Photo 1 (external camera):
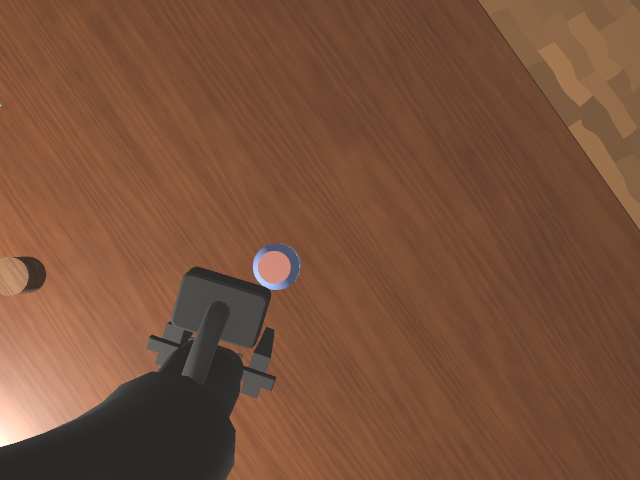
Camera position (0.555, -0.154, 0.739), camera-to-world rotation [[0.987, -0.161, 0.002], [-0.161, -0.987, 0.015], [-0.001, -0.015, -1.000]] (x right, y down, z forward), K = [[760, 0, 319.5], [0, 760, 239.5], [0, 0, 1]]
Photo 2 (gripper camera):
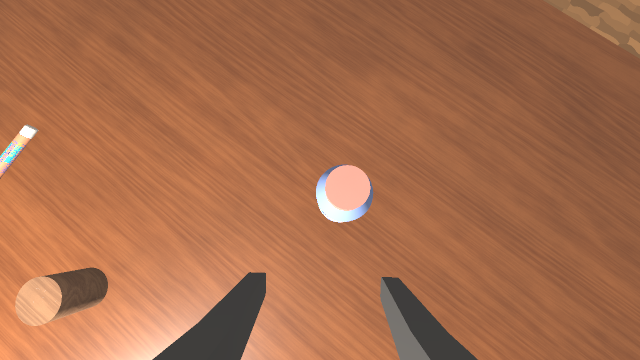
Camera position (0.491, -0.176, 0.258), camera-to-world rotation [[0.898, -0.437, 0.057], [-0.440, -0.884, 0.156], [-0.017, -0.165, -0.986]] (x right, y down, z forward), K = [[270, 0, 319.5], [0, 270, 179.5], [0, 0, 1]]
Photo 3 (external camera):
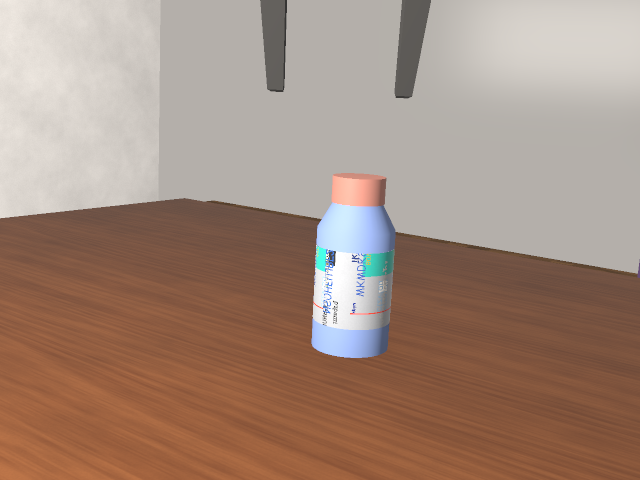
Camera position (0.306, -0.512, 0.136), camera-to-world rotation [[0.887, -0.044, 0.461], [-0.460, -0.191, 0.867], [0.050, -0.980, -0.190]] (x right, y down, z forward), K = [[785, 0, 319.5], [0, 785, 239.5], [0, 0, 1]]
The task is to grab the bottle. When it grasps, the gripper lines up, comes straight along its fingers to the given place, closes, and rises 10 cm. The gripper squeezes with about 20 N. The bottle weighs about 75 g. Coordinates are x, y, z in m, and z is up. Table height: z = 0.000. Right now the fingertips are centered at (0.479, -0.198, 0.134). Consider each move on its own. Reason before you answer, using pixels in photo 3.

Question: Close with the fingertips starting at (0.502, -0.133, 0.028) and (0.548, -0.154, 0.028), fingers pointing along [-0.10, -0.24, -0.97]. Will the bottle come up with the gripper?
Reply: Open fingertips: (309, 284) and (397, 287)
Their height above the table: 0.028 m
Way in: clear.
The fingers overlap it by 0.021 m from their tips.
They meet a corner or a slope.
That's too steep for friction to hold.
Answer: No.

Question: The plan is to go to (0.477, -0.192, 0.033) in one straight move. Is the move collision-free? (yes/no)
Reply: Path of the gripper's tip: (339, 92) to (318, 307)
Height above the table: 0.134 m to 0.033 m
Nothing is in the way.
Answer: yes

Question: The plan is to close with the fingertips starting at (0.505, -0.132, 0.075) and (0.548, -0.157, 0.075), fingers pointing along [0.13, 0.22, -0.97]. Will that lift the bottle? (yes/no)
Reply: Open fingertips: (316, 200) and (407, 205)
Their height above the table: 0.075 m
Way in: clear.
The fingers overlap it by 0.019 m from their tips.
They meet a corner or a slope.
That's too steep for friction to hold.
Answer: no

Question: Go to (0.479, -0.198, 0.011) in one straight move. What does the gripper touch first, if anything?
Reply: Path of the gripper's tip: (339, 92) to (325, 354)
Height above the table: 0.134 m to 0.011 m
Nothing is in the way.
Answer: Nothing

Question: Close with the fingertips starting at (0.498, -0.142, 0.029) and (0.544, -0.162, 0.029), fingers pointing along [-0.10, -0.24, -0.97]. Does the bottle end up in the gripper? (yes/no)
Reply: Open fingertips: (310, 287) and (401, 290)
Their height above the table: 0.029 m
Way in: clear.
The fingers overlap it by 0.042 m from their tips.
Width at the pads: 0.038 m
Once gripped, the pads press on it about 20° from head-on.
Weight: about 75 g
Center of mass: (353, 271)
The pads can hold that.
Answer: yes

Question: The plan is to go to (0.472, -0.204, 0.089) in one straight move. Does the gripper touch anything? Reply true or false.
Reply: Path of the gripper's tip: (339, 92) to (326, 194)
Height above the table: 0.134 m to 0.089 m
Nothing is in the way.
Answer: false

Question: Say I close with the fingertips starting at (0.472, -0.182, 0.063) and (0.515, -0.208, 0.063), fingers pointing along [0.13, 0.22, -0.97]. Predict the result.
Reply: Open fingertips: (303, 241) and (407, 248)
Their height above the table: 0.063 m
Way in: clear.
Between the pads: nothing. They close 0.018 m to the side of it.
Answer: The fingers miss it, and close on air.

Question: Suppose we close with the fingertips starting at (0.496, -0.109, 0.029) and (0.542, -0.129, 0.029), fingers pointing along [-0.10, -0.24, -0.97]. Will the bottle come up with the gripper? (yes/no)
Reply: Open fingertips: (281, 273) and (366, 276)
Their height above the table: 0.029 m
Way in: clear.
Between the pads: nothing. They close 0.016 m to the side of it.
Answer: no
